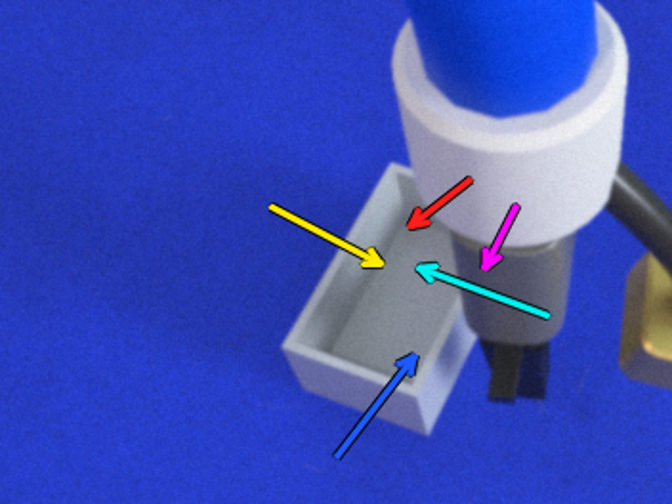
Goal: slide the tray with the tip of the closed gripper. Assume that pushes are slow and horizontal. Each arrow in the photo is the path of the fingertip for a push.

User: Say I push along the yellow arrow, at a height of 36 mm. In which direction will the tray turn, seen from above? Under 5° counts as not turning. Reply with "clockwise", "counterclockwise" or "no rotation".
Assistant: no rotation
